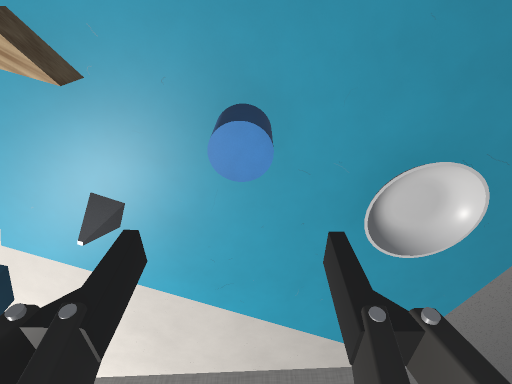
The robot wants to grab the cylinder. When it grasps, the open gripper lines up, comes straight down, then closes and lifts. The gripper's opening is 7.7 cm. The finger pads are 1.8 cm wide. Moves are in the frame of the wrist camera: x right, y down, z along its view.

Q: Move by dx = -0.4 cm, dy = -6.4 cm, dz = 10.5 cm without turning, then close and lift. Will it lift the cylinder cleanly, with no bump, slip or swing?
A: Yes.
